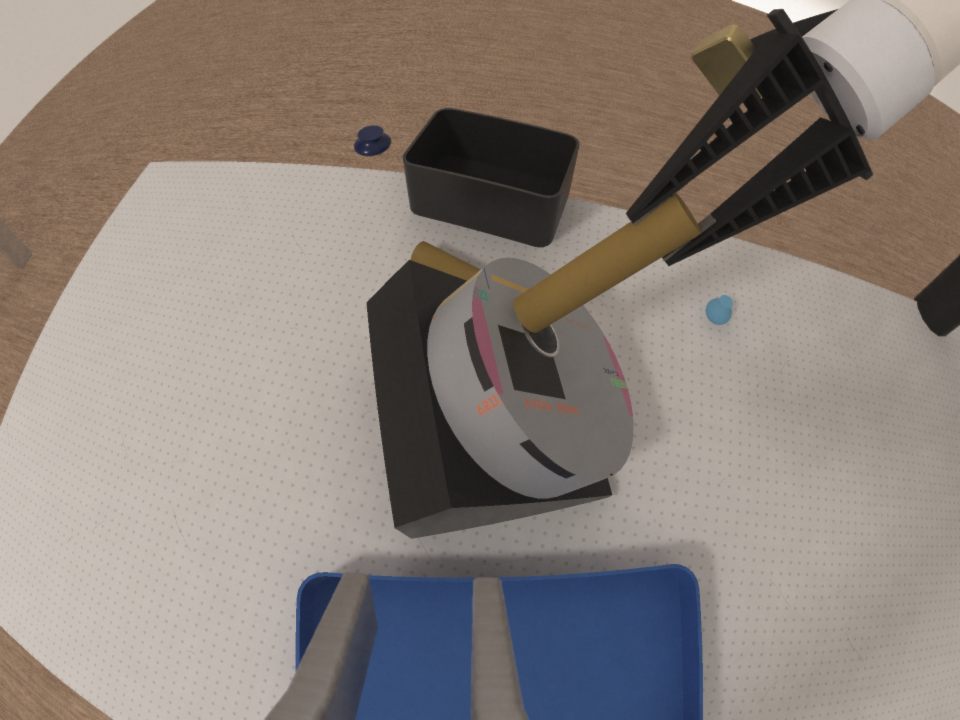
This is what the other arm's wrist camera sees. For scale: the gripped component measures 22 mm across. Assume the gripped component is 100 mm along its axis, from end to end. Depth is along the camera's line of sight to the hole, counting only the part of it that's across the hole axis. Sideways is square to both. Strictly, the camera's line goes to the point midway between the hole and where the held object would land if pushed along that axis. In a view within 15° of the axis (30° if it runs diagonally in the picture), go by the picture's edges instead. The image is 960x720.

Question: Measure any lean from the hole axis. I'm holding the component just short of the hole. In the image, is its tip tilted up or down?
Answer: Up
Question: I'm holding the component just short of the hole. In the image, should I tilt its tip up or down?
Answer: Down
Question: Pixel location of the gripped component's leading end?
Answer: (527, 314)
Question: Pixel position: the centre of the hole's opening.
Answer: (541, 332)
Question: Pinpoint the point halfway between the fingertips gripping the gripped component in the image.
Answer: (647, 240)
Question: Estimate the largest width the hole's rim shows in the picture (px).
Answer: 46 px
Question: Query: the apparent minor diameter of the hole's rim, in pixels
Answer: 22 px
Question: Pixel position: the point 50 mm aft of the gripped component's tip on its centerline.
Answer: (602, 267)
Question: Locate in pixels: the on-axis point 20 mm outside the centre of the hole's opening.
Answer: (569, 314)
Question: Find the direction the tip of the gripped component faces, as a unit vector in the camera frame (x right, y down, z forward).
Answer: [-0.69, 0.42, 0.59]
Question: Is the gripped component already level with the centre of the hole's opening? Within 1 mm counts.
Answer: Yes
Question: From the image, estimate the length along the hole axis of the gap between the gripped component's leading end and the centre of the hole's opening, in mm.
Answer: 0.5 mm
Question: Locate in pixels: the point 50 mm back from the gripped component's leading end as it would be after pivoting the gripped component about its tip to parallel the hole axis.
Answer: (600, 264)
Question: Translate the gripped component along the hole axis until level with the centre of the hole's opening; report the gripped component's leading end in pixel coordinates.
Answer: (526, 315)
